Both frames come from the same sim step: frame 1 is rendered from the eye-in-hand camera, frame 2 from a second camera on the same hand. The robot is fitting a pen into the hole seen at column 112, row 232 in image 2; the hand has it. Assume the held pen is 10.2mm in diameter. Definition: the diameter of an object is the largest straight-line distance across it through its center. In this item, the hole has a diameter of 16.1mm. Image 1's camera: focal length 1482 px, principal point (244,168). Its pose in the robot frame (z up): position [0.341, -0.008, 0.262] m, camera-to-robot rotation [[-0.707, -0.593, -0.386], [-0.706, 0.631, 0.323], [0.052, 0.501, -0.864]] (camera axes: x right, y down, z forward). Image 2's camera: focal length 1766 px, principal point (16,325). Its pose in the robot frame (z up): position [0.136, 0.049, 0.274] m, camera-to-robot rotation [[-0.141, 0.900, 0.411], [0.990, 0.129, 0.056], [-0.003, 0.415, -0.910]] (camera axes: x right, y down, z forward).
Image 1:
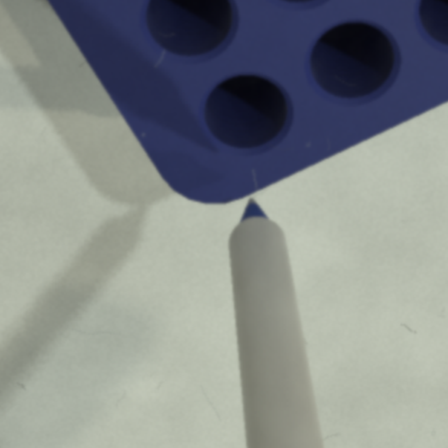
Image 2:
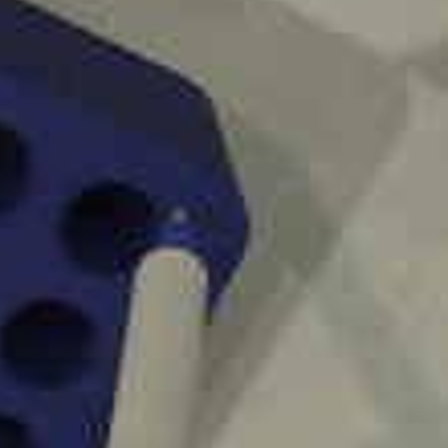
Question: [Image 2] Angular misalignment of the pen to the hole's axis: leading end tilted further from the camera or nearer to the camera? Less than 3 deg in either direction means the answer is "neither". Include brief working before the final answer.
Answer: Leading end at (180,213)
50 mm back along its center line: (157,389)
If it were straight, that would be at (212,354)
The difference has a component of 27.9 px further from the camera
At about 7.04 px/mm, that's 27.9 / 7.04 = 4.0 mm
Its rear end leans asin(4.0 / 50) = 5° that way, so its leading end points nearer to the camera
Answer: Nearer
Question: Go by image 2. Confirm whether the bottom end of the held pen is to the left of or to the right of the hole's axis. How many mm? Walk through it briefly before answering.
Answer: Leading end at (180,213), hole at (112,232)
Gap along the axis ≈ 11.5 mm
Pushed straight in, it lands at (174,187)
Its miss has a component of 68.3 px to the right
Scale that way ≈ 6.31 px/mm
Offset = 68.3 / 6.31 = 10.8 mm
Answer: 10.8 mm right
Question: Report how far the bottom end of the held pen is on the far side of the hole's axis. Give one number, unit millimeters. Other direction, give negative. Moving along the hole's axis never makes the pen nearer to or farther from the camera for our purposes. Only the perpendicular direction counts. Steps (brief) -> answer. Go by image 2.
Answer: Image 2: leading end at (180,213), hole at (112,232)
Image 1: leading end at (251,200), hole at (246,114)
Let g be the gap along the axis, d the offset away from image 2's camera, and s the offset to the right in image 2
s ≈ 10.8 mm
In image 2 it looks -1.6 mm out along the axis: 0.37 g + 0.93 d - 0.05 s = -1.6
In image 1 it looks 16.2 mm out along the axis: 0.47 g - 0.46 d + 0.75 s = 16.2
Solving: g = 11.6 mm, d = -5.8 mm
Answer: -5.8
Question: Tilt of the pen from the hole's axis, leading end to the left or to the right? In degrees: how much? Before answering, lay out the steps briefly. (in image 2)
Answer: Leading end at (180,213)
50 mm back along its center line: (157,389)
If it were straight, that would be at (212,354)
The difference has a component of 59.7 px to the left
At about 7.89 px/mm, that's 59.7 / 7.89 = 7.6 mm
Its rear end leans asin(7.6 / 50) = 9° that way, so its leading end points to the right
Answer: 9 deg right
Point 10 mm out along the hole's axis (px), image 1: (248,139)
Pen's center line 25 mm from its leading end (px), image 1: (258,252)
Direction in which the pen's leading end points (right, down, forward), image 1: [-0.05, -0.35, 0.94]
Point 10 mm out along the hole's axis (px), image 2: (115,256)
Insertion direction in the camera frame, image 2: [0.00, -0.42, 0.91]
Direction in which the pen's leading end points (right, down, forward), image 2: [0.14, -0.51, 0.85]
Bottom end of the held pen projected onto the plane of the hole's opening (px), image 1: (248,169)
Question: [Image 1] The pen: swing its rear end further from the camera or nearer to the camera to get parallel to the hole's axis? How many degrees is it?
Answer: 10 deg further
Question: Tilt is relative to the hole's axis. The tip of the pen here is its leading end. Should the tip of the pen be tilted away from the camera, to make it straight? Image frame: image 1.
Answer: No
